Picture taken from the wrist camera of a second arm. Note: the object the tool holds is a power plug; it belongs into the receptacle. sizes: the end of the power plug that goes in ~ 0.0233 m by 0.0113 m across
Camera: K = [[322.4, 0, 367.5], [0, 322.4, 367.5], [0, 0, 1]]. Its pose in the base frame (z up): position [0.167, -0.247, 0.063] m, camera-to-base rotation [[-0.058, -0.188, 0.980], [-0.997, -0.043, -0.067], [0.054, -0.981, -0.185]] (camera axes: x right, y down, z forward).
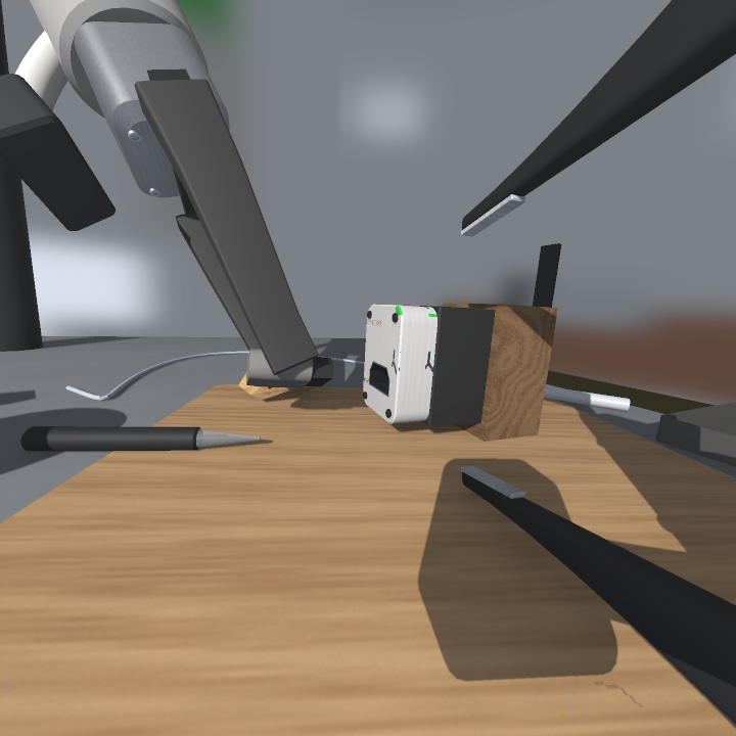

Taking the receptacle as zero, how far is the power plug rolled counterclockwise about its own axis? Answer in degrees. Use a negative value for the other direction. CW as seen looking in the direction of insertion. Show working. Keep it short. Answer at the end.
Across its tip, its midline runs from (326, 361) to (326, 383)
Matched to the receptacle, that would run from (328, 361) to (325, 382)
So it's rolled about 24° counterclockwise
=> 24
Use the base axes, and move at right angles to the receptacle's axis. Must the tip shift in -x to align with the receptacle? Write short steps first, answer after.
Move down in the image ≈ 3.2 mm, along [-0.21, -0.07, -0.98]
Move away from the camera ≈ -15.0 mm, along [0.93, 0.30, -0.22]
x: 3.2 × -0.21 + -15.0 × 0.93 = -14.6 mm
=> yes
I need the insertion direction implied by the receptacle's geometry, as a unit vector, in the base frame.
[0.31, -0.95, 0.00]
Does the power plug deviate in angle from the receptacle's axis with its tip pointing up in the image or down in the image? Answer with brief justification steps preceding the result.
Tip at (326, 372)
30 mm back along its center line: (266, 368)
If it were straight, that would be at (266, 373)
The difference has a component of 4.6 px up in the image
At about 2.08 px/mm, that's 4.6 / 2.08 = 2.2 mm
Its rear end leans asin(2.2 / 30) = 4° that way, so its tip points down in the image
=> down
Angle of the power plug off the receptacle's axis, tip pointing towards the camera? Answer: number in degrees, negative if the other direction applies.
-2
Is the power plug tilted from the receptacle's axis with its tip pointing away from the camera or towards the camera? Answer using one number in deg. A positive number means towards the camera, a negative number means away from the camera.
-2
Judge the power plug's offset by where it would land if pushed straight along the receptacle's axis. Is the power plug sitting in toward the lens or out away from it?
out
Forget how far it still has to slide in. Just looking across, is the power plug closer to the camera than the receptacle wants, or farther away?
farther away
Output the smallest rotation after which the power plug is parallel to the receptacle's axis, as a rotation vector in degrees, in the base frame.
[-4, -1, -1]
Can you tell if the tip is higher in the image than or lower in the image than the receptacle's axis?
higher
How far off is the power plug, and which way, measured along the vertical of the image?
3.2 mm toward the top
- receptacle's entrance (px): (378, 377)
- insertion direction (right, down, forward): [0.93, -0.02, 0.36]
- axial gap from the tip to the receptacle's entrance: 22.7 mm
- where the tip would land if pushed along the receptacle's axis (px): (367, 371)
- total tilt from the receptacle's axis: 5 degrees
